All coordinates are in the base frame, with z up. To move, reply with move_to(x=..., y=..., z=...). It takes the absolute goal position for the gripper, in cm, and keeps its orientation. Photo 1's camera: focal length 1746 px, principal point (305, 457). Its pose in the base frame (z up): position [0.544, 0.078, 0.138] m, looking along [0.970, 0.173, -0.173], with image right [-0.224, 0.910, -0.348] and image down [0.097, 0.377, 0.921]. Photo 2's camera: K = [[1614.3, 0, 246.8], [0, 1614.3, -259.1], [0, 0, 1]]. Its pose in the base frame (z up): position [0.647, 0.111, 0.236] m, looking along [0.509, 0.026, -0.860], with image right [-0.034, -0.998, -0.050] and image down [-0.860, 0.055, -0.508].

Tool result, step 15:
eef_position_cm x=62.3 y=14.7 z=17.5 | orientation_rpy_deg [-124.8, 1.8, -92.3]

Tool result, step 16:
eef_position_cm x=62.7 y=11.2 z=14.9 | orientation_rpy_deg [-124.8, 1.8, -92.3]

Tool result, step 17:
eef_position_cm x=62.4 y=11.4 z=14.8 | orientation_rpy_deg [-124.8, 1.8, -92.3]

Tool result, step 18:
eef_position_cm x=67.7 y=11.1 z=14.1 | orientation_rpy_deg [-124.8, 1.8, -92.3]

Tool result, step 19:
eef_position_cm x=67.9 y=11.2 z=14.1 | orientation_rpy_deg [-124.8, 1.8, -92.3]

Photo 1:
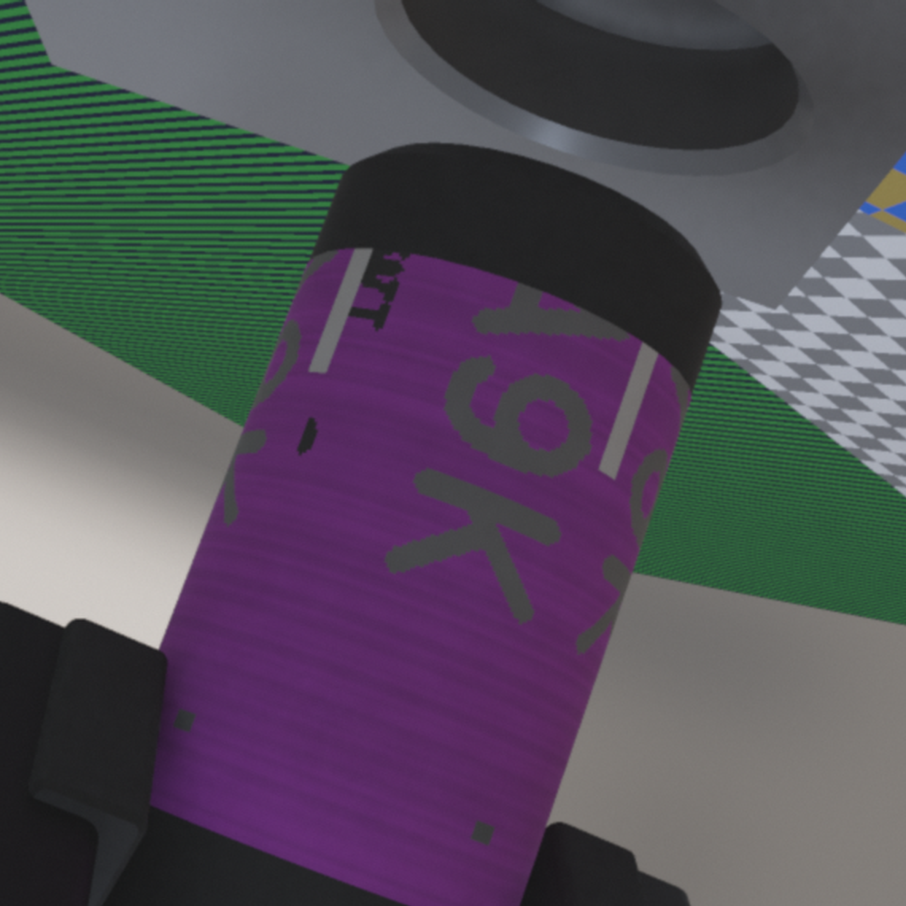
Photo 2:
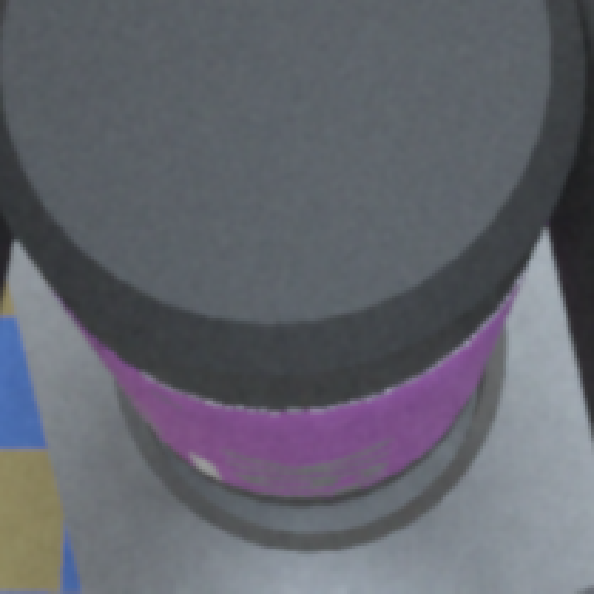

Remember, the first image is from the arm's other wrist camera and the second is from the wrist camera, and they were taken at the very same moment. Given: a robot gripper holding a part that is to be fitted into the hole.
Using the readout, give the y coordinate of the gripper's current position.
11.2
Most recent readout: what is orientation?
[-124.8, 1.8, -92.3]
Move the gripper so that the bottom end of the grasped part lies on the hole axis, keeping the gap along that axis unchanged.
move_to(x=68.0, y=11.2, z=14.1)
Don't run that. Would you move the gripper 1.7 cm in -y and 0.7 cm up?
move_to(x=67.9, y=9.5, z=14.8)
